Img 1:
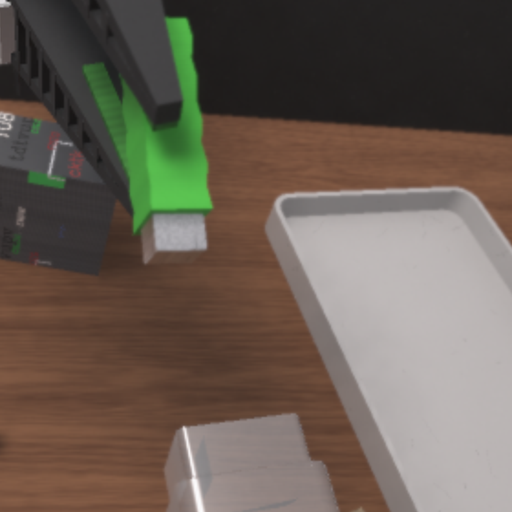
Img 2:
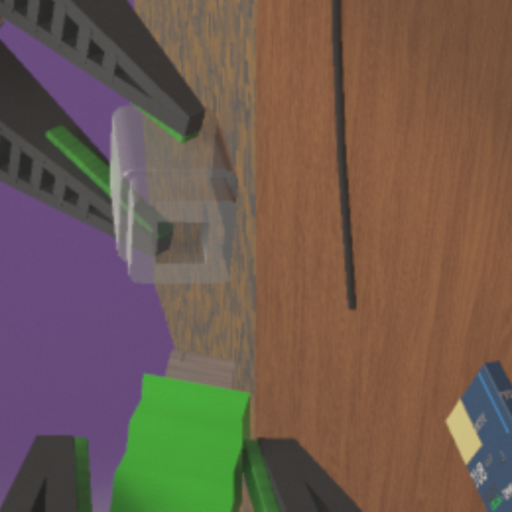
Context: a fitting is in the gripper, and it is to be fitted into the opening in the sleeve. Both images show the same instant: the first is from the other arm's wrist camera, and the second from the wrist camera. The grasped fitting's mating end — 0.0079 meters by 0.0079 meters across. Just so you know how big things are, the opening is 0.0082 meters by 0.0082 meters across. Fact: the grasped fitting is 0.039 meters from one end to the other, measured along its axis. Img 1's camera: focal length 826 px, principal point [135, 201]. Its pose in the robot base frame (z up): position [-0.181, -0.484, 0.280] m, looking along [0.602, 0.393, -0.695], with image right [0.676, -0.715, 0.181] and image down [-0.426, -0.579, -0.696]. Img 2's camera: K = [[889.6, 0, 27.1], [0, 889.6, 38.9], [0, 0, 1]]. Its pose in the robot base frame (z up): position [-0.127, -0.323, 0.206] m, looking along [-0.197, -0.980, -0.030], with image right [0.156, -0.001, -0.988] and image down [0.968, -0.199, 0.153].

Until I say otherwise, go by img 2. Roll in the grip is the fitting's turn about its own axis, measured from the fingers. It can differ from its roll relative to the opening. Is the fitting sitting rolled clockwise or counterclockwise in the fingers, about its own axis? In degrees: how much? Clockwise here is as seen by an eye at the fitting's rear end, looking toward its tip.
Counterclockwise, 6°
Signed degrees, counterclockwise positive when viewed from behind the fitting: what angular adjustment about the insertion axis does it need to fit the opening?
-5
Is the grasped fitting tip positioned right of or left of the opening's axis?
Left
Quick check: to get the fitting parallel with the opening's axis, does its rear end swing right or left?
Right
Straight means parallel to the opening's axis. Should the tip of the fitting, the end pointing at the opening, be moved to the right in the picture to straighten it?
No
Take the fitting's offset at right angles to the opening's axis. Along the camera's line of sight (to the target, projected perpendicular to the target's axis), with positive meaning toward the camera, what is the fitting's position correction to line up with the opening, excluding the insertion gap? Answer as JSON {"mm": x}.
{"mm": -2.0}
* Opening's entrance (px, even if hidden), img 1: [228, 443]
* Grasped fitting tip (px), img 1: [175, 257]
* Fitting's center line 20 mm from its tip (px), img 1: [162, 137]
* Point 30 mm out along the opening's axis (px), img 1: [184, 257]
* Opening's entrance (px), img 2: [182, 243]
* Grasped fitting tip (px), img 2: [204, 376]
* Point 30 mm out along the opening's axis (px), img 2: [214, 389]
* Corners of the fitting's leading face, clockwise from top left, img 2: [172, 348], [235, 359], [235, 404], [174, 393]
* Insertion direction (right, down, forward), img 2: [0.02, -0.42, 0.91]
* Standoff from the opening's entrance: 29.5 mm
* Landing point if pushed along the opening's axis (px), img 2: [174, 234]
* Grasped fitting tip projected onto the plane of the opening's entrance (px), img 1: [217, 441]
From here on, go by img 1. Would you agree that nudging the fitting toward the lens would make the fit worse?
Yes
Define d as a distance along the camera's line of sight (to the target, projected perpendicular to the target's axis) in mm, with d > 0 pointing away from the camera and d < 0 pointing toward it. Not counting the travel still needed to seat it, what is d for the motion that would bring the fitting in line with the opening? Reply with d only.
1.7
